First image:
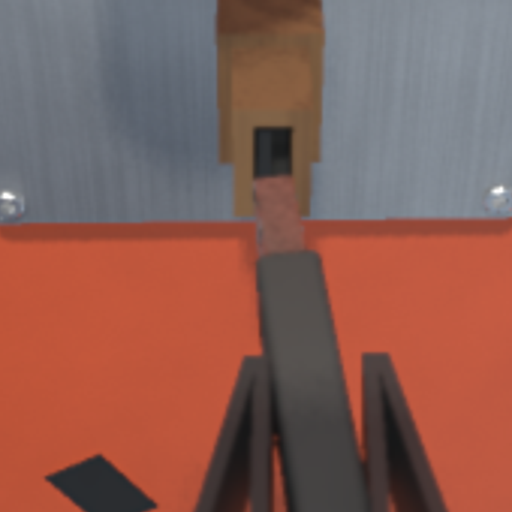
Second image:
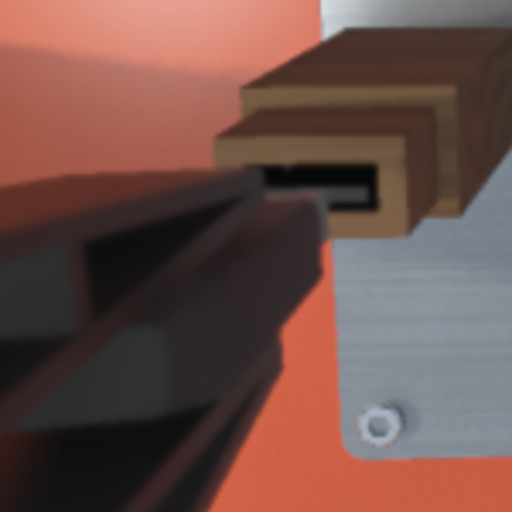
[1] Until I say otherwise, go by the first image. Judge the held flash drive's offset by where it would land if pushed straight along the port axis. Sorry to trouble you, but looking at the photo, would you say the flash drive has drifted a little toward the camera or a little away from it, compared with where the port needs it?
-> toward
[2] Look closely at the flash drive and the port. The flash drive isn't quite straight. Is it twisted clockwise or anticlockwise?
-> anticlockwise
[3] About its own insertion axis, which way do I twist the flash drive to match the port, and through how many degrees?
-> Clockwise, through 2 degrees.
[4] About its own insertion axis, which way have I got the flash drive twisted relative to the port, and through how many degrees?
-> Counterclockwise, through 2 degrees.
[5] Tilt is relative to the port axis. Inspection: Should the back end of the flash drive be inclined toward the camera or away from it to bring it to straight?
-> The back end should be inclined 7° toward the camera.
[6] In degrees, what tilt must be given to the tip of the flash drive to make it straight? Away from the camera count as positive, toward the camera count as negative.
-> +7°
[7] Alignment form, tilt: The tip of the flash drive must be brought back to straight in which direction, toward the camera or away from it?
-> The tip must be brought back 7° away from the camera.
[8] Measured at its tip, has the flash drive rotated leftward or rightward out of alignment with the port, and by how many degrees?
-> Leftward, 6°
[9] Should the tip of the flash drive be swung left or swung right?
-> It should be swung right.
